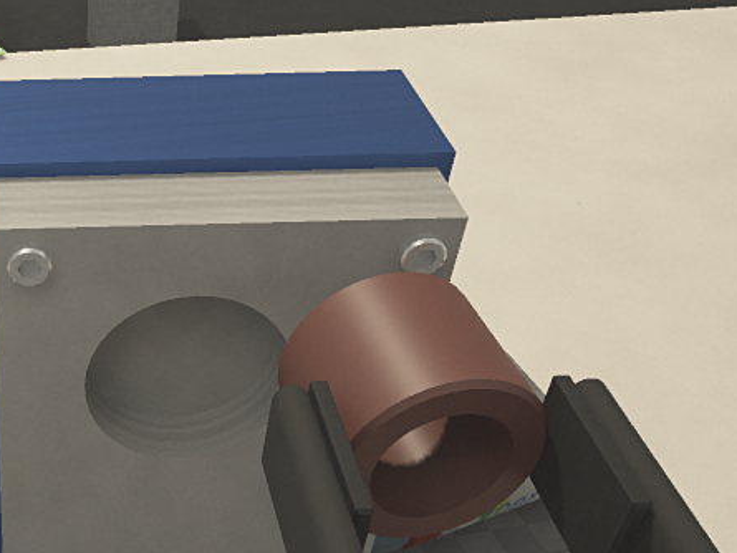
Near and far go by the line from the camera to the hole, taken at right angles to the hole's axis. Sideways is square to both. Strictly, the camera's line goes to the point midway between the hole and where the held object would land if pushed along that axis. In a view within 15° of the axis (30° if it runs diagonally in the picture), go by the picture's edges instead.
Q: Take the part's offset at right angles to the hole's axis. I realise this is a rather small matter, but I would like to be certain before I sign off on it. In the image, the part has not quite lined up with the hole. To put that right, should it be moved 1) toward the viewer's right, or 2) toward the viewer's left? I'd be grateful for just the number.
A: 2
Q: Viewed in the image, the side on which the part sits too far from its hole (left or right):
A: Right
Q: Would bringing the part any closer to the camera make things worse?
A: Yes
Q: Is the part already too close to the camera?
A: Yes
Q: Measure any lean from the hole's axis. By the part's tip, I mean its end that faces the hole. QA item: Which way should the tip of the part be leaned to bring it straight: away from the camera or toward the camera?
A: The tip should be leaned 4° away from the camera.
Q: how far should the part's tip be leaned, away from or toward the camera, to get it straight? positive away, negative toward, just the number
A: +4°
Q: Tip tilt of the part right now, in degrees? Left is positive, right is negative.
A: +5°
